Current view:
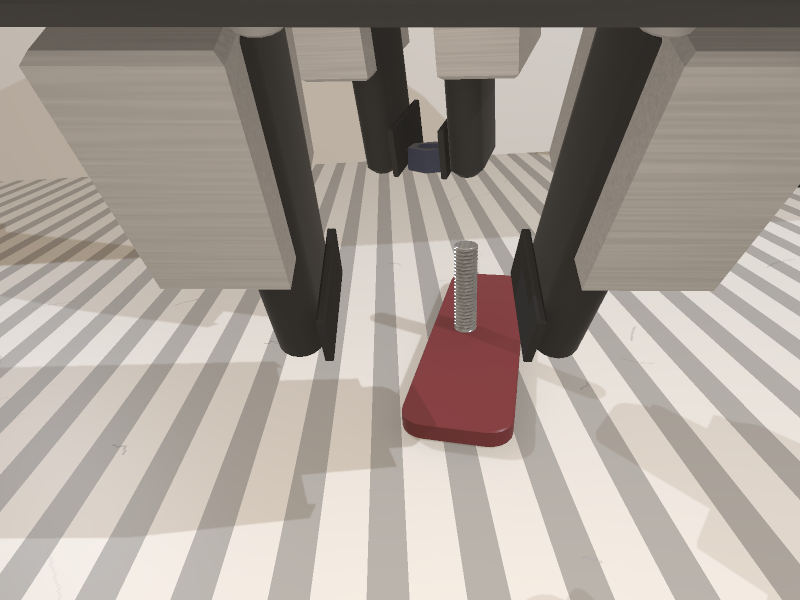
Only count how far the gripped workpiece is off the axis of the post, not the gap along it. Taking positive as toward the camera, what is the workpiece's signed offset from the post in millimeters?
-3.8 mm

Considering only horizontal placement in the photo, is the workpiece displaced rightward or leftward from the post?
It's displaced leftward.

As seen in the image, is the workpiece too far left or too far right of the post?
Too far left

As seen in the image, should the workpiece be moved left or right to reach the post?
Right
